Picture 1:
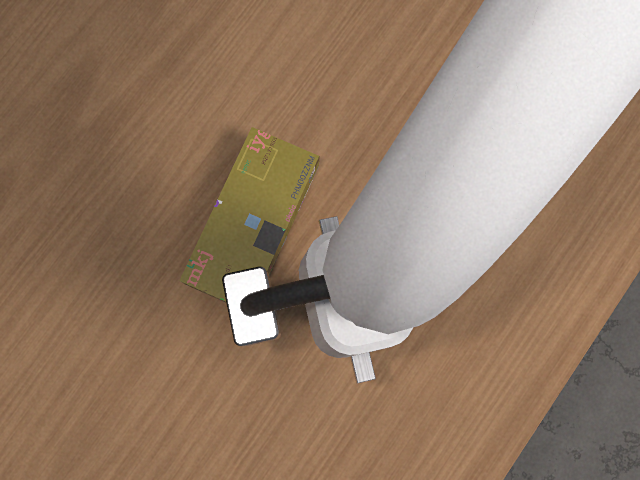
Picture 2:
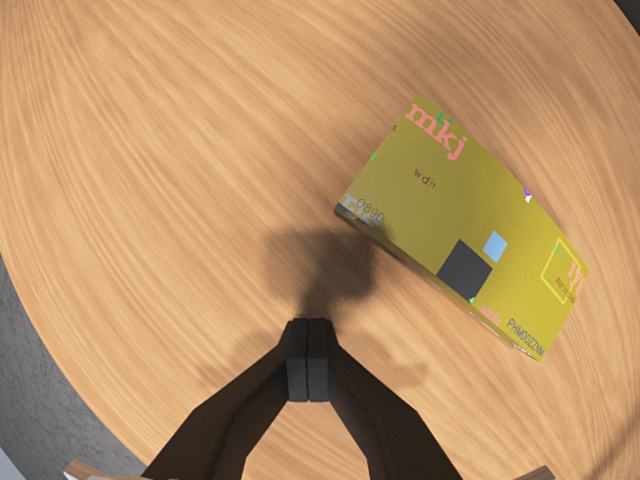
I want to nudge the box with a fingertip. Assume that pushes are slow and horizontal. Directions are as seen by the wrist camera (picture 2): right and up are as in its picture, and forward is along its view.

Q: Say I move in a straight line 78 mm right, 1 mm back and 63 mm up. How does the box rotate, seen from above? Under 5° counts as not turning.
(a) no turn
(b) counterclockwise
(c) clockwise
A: c
